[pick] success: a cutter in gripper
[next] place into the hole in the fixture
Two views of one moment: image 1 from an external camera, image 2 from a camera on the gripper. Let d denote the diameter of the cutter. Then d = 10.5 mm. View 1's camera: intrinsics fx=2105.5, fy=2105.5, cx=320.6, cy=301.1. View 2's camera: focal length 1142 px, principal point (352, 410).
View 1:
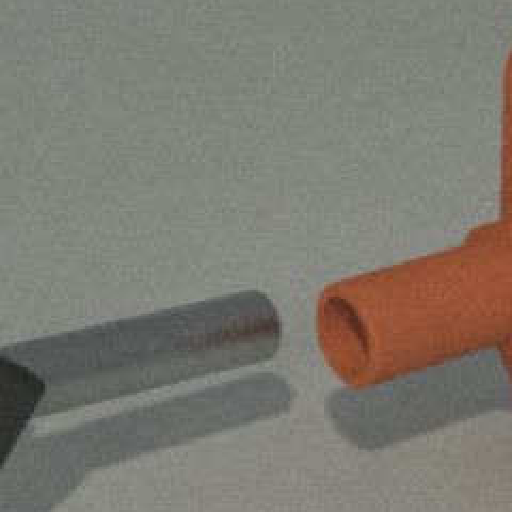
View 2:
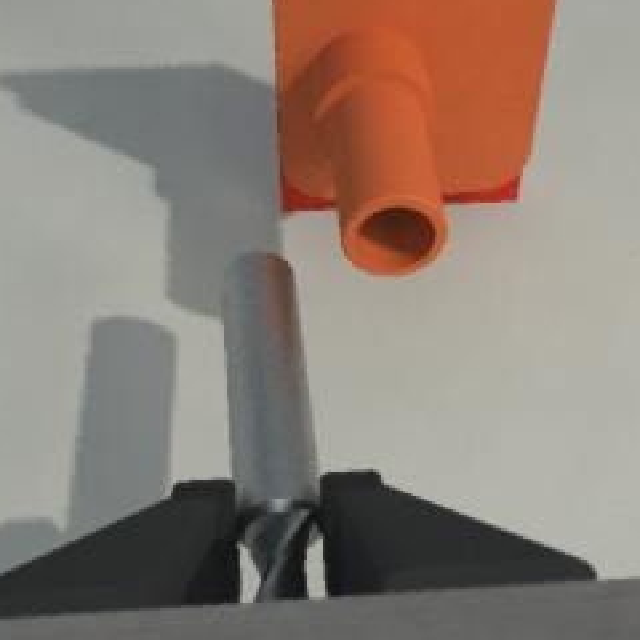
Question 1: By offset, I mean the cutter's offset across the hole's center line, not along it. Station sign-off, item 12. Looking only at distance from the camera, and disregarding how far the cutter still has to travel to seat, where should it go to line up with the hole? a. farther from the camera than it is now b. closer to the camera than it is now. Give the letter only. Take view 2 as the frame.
b
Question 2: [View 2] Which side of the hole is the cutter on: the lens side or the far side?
the far side
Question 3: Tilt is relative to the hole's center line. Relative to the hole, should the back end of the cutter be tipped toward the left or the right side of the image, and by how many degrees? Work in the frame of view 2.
Toward the left side, 2 degrees
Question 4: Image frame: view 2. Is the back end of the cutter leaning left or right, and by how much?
Right, 2°
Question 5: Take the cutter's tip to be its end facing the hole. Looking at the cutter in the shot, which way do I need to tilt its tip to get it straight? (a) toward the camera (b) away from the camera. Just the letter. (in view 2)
a
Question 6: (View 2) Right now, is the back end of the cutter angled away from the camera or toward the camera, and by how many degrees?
Toward the camera, 4 degrees
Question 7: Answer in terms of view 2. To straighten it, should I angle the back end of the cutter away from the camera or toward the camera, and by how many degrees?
Away from the camera, 4 degrees
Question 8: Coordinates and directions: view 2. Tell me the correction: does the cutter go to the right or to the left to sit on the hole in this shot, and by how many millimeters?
To the right, 20 millimeters
